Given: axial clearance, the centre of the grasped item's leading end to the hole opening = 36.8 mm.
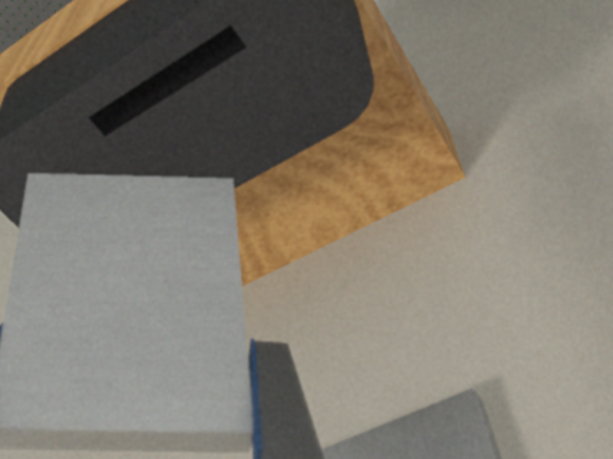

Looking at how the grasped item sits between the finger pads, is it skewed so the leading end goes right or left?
Left
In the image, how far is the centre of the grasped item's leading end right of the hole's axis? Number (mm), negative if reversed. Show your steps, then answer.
Leading end at (131, 187), hole at (164, 83)
Gap along the axis ≈ 36.8 mm
Pushed straight in, it lands at (144, 92)
Its miss has a component of 18.4 px left
Scale that way ≈ 4.39 px/mm
Offset = 18.4 / 4.39 = 4.2 mm
Final answer: -4.2
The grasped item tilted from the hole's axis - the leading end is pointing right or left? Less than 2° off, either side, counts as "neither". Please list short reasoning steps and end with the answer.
Leading end at (131, 187)
50 mm back along its center line: (122, 391)
If it were straight, that would be at (103, 376)
The difference has a component of 20.7 px right
At about 6.35 px/mm, that's 20.7 / 6.35 = 3.3 mm
Its rear end leans asin(3.3 / 50) = 4° that way, so its leading end points left
Final answer: Left
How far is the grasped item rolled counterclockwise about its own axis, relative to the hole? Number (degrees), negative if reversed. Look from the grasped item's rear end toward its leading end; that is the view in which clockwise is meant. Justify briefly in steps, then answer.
Across its leading end, its midline runs from (29, 184) to (231, 189)
Matched to the hole, that would run from (55, 231) to (214, 138)
So it's rolled about 39° clockwise
Final answer: -39
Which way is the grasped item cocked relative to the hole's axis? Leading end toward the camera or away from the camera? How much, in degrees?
Toward, 4°
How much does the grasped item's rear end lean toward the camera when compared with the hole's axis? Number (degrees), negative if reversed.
-4
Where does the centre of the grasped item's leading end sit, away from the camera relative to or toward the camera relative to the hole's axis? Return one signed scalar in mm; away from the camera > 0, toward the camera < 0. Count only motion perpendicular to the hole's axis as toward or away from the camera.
2.9
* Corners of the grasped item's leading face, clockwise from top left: (28, 172), (233, 178), (230, 201), (31, 196)
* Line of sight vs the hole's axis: 29°
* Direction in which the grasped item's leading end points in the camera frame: [-0.01, -0.74, 0.67]
